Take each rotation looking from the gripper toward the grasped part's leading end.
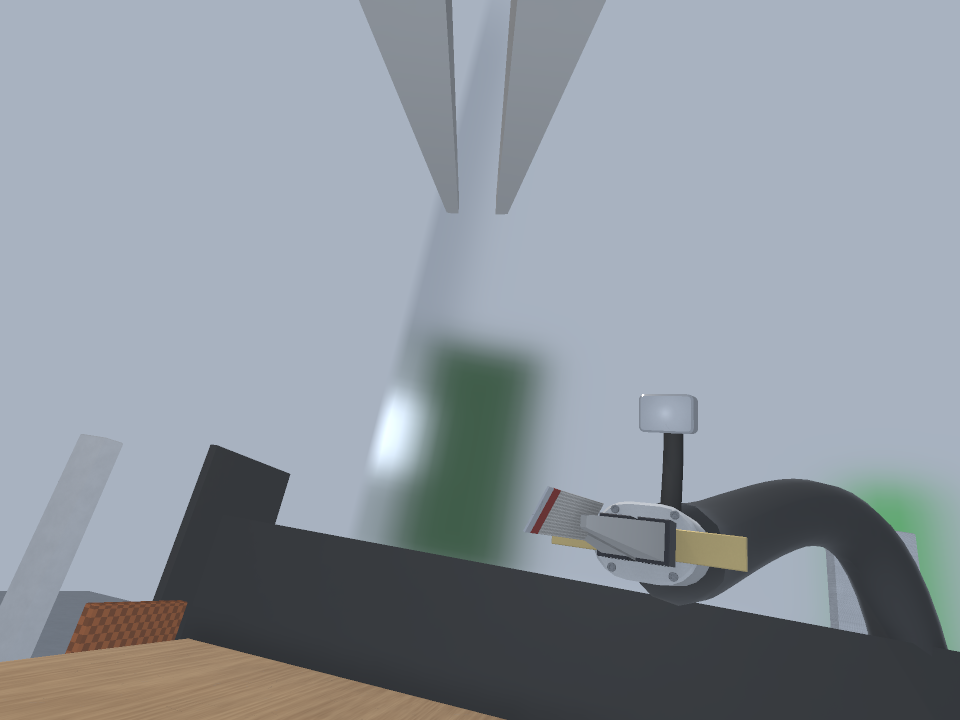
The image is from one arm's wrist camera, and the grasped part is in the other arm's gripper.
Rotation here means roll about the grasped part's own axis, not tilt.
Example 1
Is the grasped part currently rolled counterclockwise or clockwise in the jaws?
Counterclockwise
